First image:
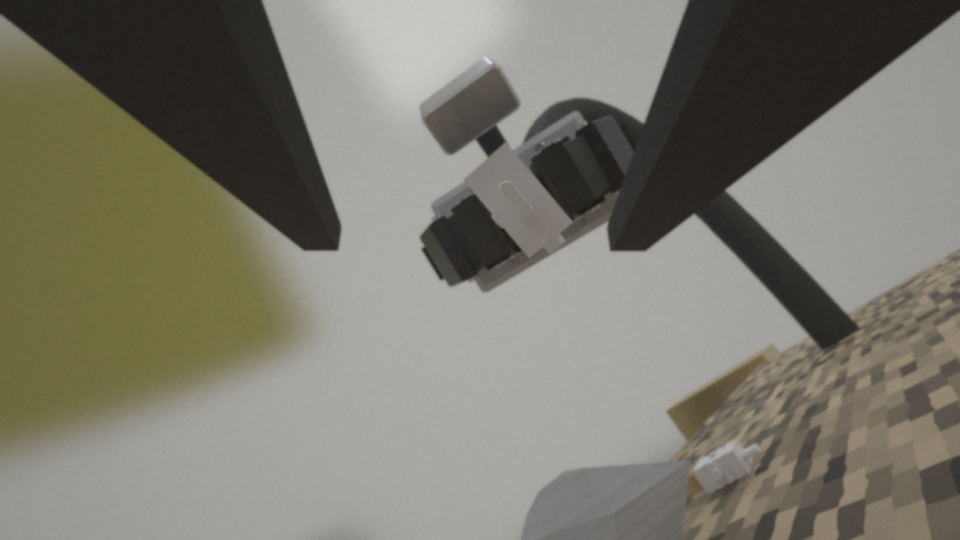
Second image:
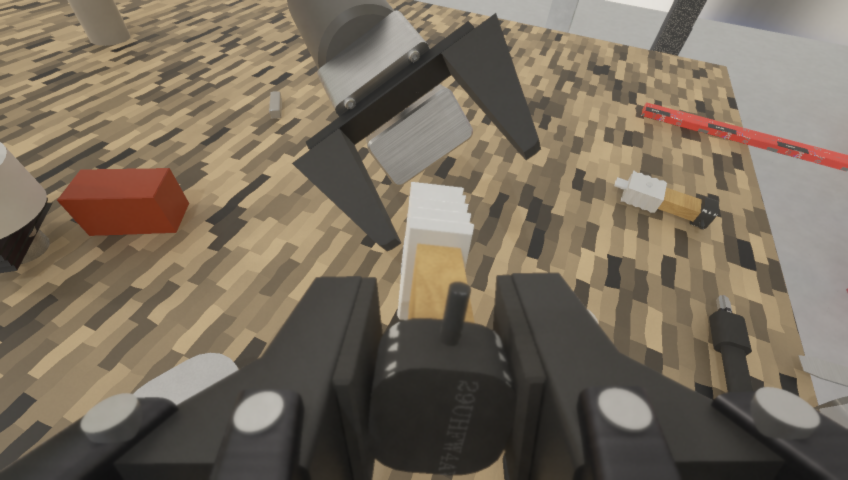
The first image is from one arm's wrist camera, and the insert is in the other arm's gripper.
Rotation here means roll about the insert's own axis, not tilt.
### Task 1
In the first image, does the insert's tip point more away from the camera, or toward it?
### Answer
Toward

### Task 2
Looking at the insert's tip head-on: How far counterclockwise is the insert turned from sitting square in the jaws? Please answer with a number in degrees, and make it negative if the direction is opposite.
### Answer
9

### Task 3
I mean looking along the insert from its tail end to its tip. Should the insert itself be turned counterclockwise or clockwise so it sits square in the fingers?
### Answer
Counterclockwise

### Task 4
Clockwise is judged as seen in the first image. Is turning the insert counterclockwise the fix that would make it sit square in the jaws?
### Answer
No
